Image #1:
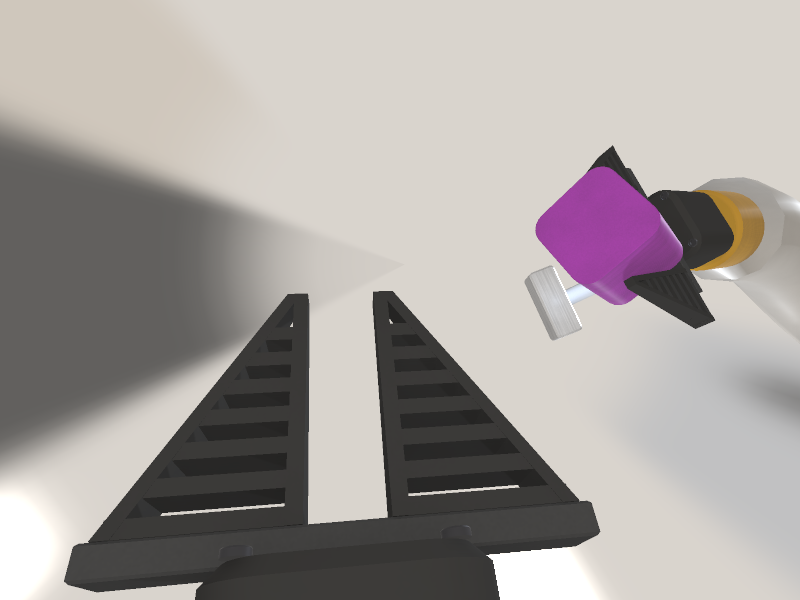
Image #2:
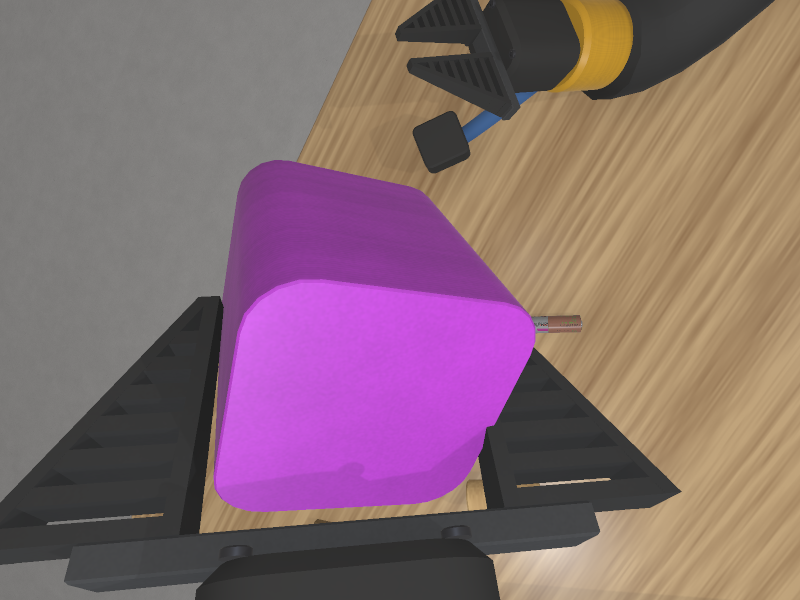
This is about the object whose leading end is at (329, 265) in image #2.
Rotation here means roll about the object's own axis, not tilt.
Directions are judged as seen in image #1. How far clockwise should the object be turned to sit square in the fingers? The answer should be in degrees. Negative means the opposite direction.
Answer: 15
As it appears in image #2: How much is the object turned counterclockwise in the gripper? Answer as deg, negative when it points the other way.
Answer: -15
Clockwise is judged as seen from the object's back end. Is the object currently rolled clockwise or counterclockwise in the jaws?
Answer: clockwise
